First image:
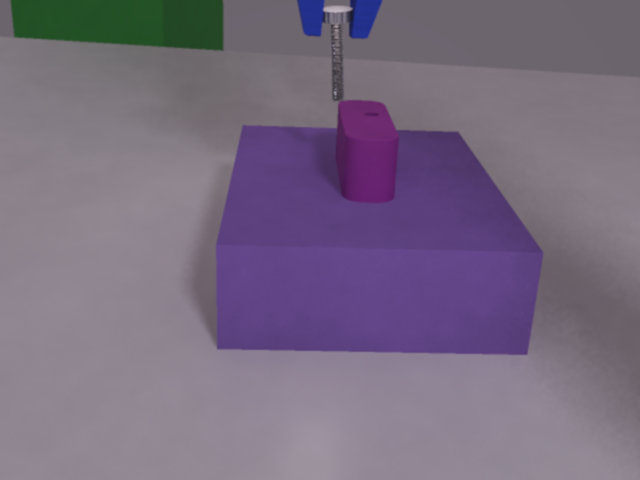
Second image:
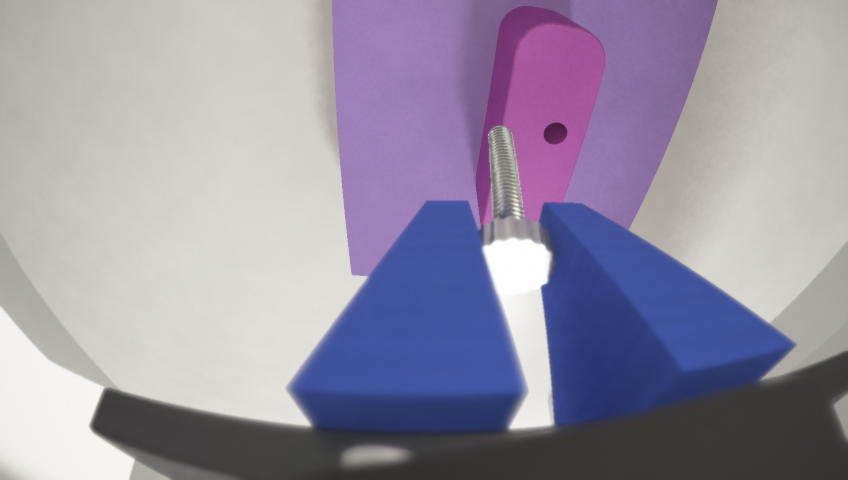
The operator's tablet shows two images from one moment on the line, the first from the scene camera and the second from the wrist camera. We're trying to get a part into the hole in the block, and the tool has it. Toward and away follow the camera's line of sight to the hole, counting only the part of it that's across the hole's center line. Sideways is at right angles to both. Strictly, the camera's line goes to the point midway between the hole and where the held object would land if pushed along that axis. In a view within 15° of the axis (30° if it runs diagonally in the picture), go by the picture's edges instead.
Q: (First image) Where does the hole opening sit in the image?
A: (371, 114)
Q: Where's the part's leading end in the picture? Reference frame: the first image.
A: (337, 100)
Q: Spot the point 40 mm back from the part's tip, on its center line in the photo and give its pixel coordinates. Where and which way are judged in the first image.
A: (336, 12)
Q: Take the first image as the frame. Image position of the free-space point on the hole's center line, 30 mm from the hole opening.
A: (375, 49)
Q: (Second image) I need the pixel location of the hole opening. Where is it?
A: (555, 133)
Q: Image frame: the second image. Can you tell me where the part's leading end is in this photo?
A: (500, 135)
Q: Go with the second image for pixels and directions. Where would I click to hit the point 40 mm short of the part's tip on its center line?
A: (511, 261)
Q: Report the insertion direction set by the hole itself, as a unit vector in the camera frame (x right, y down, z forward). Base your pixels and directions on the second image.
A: [0.03, -0.69, 0.72]
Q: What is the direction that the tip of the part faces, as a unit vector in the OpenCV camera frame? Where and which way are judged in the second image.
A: [0.10, -0.74, 0.67]
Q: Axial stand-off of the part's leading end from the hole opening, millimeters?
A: 6.2 mm
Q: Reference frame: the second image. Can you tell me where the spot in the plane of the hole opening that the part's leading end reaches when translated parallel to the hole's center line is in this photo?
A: (496, 124)
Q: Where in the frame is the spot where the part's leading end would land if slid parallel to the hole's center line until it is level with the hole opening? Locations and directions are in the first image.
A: (337, 113)
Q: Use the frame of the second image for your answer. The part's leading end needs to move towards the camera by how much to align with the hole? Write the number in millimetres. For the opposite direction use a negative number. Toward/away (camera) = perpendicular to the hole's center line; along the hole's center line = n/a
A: -9.3
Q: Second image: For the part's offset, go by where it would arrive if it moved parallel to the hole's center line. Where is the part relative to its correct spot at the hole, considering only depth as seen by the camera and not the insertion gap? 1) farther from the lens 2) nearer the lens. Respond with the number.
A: 2
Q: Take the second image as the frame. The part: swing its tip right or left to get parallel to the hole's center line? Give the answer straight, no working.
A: left
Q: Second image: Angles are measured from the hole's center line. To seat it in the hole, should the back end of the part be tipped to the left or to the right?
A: right
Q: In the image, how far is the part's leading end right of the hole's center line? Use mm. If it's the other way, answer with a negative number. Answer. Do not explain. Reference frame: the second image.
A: -13.3
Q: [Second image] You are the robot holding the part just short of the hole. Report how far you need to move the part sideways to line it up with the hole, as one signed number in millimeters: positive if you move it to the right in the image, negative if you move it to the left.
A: +13.3 mm
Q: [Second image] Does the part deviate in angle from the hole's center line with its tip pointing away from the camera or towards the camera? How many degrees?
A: towards, 1.4°
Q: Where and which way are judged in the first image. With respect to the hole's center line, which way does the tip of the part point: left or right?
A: right
